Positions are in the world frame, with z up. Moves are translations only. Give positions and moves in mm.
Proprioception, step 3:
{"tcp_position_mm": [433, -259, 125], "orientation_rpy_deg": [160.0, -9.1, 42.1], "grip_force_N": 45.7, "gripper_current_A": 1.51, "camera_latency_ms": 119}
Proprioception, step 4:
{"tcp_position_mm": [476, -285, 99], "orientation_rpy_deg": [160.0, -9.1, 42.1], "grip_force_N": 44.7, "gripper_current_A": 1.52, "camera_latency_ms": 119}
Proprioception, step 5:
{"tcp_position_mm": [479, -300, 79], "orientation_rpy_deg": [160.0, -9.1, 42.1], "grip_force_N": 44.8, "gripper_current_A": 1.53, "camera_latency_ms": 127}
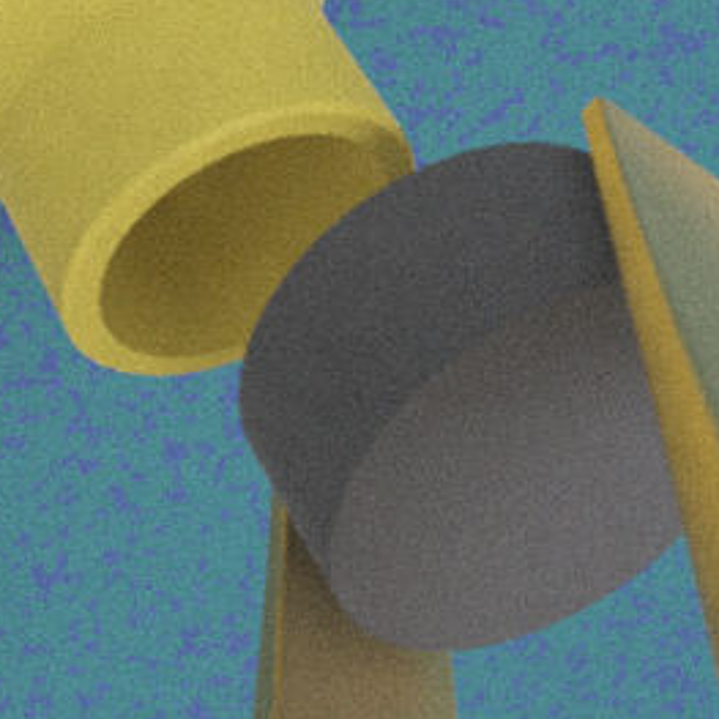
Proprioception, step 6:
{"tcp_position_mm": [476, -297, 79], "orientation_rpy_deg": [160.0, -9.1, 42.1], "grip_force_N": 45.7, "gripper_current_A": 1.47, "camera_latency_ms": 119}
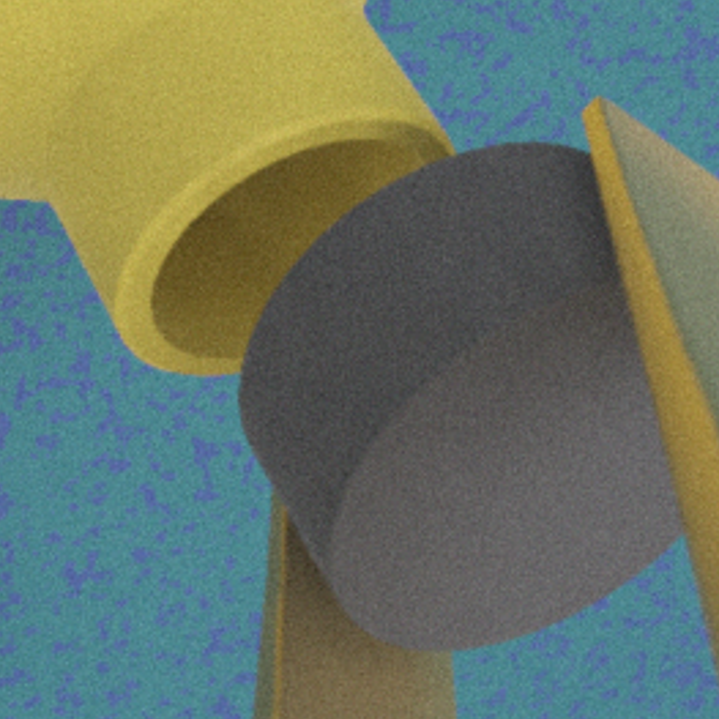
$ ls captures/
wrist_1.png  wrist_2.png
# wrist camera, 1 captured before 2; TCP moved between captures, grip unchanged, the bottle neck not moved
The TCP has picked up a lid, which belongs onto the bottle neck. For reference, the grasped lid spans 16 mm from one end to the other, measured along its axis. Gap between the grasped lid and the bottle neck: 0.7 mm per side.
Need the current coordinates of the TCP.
[476, -297, 79]
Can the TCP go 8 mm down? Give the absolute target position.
[476, -297, 71]
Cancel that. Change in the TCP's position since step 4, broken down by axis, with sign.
[0, -12, -20]
